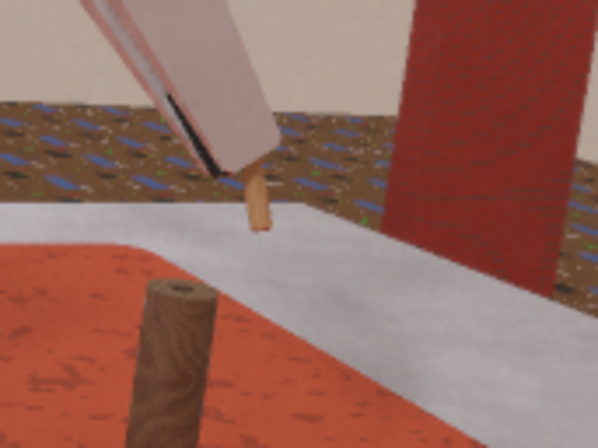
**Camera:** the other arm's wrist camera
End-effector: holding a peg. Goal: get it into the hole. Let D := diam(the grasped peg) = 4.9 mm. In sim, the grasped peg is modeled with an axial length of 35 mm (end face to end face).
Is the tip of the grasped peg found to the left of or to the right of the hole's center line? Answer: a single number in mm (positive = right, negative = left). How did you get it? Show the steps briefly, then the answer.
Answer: Lower end at x=262, y=230, hole at x=182, y=288
Gap along the axis ≈ 7.0 mm
Pushed straight in, it lands at x=257, y=262
Its miss has a component of 70.3 px right
Scale that way ≈ 4.9 px/mm
Offset = 70.3 / 4.9 = 14.3 mm
So: 14.3

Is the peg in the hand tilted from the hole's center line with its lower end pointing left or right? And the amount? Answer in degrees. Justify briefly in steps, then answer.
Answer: Lower end at x=262, y=230
10 mm back along its center line: x=254, y=184
If it were straight, that would be at x=268, y=185
The difference has a component of 14.1 px left
At about 4.69 px/mm, that's 14.1 / 4.69 = 3.0 mm
Its top leans asin(3.0 / 10) = 17° that way, so its lower end points right
So: right, 17°

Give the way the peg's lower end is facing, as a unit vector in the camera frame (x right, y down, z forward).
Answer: [0.16, 0.98, -0.08]

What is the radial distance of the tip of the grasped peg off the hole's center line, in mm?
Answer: 33.7 mm
